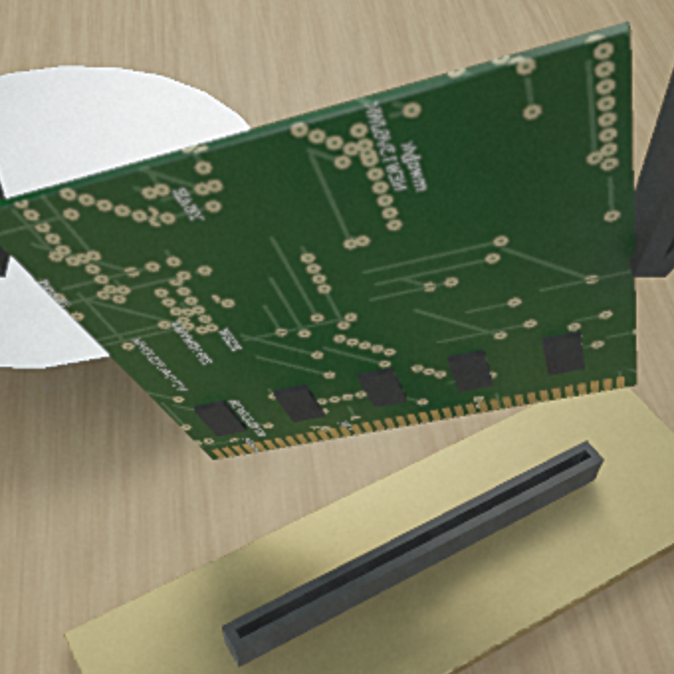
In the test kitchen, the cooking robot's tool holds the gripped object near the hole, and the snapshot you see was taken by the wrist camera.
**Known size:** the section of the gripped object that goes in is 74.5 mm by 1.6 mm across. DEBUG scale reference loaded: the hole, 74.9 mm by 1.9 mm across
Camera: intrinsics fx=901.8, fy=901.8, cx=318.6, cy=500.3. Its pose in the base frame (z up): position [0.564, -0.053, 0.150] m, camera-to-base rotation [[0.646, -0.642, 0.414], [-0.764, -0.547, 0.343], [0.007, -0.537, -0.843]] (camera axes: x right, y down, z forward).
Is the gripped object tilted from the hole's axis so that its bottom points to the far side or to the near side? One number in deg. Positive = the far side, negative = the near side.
13
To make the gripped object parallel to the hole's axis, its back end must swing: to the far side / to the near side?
Far side
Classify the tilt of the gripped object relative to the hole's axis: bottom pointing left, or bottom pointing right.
Right
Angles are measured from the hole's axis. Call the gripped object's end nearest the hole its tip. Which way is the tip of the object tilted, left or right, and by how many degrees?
Right, 17 degrees
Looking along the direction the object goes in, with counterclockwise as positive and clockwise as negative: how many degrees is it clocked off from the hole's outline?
-30°
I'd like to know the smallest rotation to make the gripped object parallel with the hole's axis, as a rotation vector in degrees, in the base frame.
[9, 19, 0]
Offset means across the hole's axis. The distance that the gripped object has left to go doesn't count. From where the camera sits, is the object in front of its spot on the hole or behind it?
behind
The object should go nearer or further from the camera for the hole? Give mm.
Nearer, 14 mm.
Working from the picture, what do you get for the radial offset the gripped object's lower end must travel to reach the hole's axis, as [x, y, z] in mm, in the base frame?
[-9.1, -11.6, 0.0]
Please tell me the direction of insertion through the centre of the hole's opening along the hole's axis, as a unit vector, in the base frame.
[0.00, 0.00, -1.00]
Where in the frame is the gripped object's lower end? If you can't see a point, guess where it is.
(411, 421)
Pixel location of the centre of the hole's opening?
(424, 537)
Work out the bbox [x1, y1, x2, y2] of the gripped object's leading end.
[221, 379, 627, 459]
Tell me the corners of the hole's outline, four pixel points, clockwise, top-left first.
(241, 626), (580, 452), (586, 459), (247, 635)
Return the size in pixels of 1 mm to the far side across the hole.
4.8
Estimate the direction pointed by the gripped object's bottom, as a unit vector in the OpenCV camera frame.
[0.31, 0.38, 0.87]
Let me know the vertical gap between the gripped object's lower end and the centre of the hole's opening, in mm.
15 mm
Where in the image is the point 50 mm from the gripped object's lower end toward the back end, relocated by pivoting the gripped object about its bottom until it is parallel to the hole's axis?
(447, 179)
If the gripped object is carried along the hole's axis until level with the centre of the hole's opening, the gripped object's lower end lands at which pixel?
(403, 471)
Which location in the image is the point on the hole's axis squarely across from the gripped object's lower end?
(433, 491)
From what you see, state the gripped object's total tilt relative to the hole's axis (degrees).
21 deg
